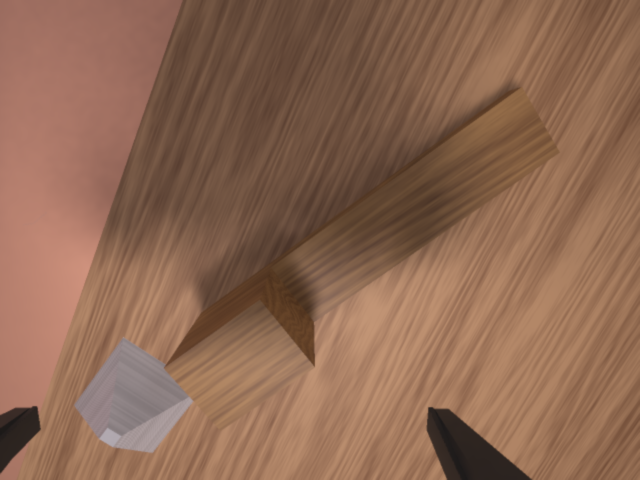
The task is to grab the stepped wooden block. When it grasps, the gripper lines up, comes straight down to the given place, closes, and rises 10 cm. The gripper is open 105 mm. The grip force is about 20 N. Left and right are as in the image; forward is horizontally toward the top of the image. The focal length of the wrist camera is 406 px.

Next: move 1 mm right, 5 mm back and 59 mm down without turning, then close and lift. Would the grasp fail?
No

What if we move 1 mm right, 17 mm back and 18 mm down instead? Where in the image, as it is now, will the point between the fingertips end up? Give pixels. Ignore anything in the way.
(252, 428)

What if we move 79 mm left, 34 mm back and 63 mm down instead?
(85, 395)

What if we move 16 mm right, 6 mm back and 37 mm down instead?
(298, 367)

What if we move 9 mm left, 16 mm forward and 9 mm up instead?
(186, 385)

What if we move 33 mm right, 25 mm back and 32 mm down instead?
(344, 421)

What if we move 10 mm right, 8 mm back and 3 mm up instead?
(273, 452)

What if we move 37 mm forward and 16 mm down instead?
(240, 272)
